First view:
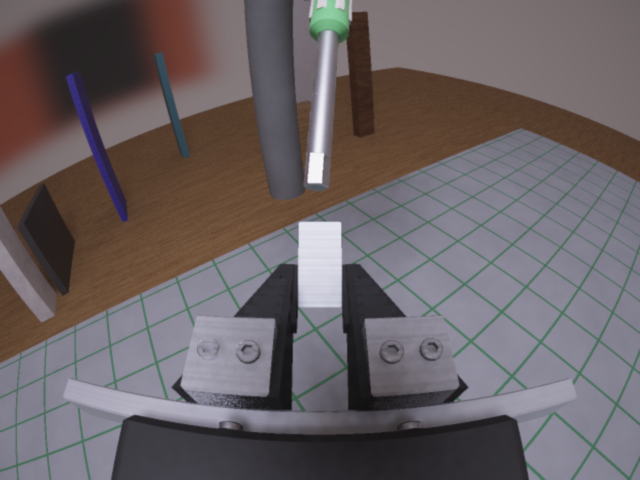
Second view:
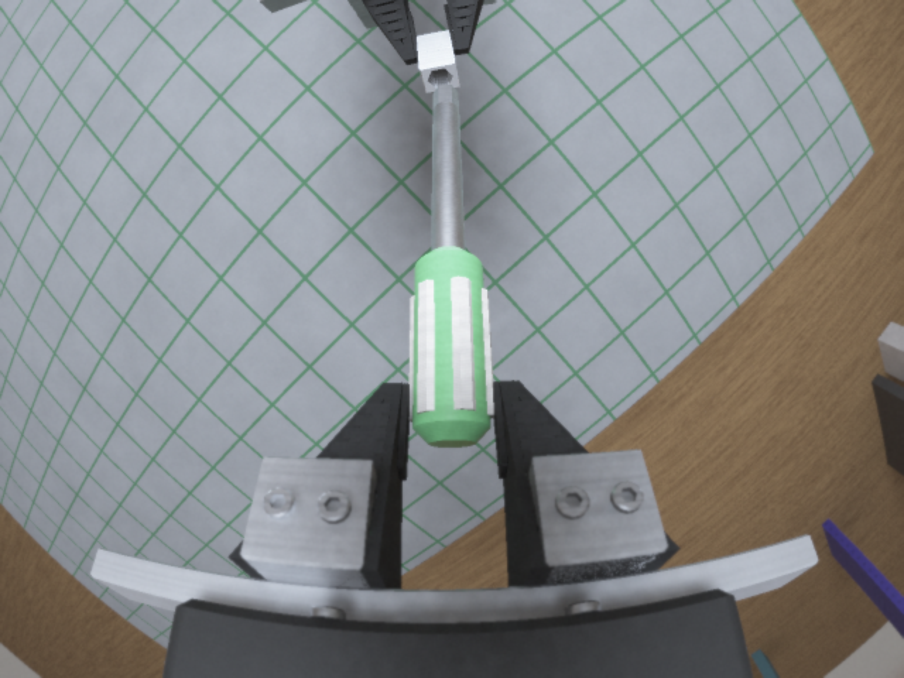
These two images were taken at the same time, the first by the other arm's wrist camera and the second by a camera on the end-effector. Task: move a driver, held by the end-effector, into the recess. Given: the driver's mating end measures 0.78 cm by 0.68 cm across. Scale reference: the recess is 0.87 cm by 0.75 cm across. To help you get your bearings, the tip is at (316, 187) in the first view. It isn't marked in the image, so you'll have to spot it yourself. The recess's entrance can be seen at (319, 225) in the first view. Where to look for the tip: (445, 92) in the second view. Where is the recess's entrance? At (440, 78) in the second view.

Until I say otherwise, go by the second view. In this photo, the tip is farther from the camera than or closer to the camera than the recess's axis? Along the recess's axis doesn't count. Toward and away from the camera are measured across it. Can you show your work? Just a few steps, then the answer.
The second view: tip at (445, 92), recess at (440, 78)
The first view: tip at (316, 187), recess at (319, 225)
Let g be the gap along the axis, d the offset away from the second view's camera, and s the offset to the right in the second view
s ≈ 1.1 mm
In the second view it looks 4.8 mm out along the axis: 0.56 g + 0.83 d - 0.01 s = 4.8
In the first view it looks 11.4 mm out along the axis: 0.98 g - 0.21 d - 0.02 s = 11.4
Solving: g = 11.3 mm, d = -1.8 mm
Final answer: closer
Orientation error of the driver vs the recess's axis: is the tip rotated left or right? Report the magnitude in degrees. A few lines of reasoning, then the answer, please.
Tip at (445, 92)
50 mm back along its center line: (447, 214)
If it were straight, that would be at (462, 211)
The difference has a component of 14.7 px left
At about 4.13 px/mm, that's 14.7 / 4.13 = 3.6 mm
Its tail end leans asin(3.6 / 50) = 4° that way, so its tip points right
Final answer: right, 4°
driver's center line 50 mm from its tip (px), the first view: (326, 60)
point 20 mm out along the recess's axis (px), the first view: (319, 163)
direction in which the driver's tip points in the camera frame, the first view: [-0.07, 0.98, -0.17]
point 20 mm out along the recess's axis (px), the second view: (445, 113)
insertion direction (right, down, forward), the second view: [-0.09, -0.91, 0.40]
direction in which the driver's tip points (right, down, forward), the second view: [-0.02, -0.92, 0.39]
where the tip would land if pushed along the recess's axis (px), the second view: (442, 73)
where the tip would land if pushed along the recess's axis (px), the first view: (315, 224)
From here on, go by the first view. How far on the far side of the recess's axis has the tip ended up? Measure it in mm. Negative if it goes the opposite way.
-1.7
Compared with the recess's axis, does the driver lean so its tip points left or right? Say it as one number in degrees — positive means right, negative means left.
-4
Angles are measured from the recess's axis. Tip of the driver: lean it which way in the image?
Right
